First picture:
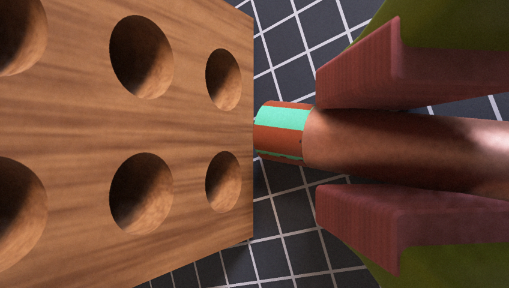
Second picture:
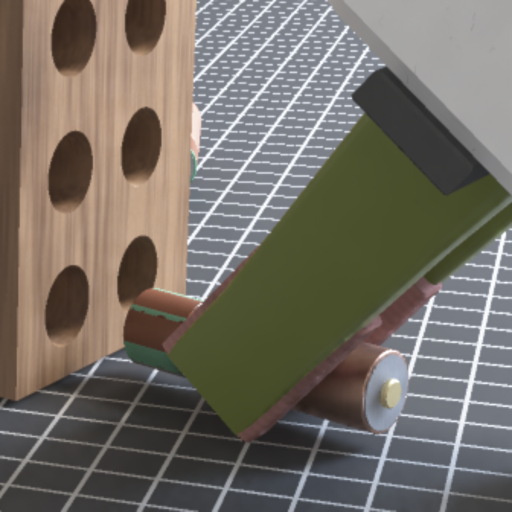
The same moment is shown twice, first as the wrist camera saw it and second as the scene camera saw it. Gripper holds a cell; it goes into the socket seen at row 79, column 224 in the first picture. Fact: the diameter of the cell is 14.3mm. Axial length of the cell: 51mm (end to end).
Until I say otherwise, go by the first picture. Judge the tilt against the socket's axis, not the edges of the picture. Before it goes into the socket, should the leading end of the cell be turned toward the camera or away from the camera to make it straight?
toward
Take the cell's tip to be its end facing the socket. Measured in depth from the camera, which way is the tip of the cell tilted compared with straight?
Away from the camera
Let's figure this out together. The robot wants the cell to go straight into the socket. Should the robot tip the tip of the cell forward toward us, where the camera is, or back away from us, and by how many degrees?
Forward toward us, 1.8 degrees.
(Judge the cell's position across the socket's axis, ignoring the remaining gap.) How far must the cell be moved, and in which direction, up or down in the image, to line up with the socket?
13 mm up
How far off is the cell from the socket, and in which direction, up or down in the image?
13 mm down
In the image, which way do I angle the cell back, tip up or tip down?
Tip down
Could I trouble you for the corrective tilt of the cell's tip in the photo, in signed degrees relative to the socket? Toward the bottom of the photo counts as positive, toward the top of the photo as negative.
+8.1°
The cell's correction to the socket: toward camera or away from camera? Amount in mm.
Toward camera, 3 mm.
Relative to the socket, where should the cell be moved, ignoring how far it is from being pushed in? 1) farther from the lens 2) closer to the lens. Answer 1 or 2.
2
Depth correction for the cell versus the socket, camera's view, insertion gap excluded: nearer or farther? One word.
nearer
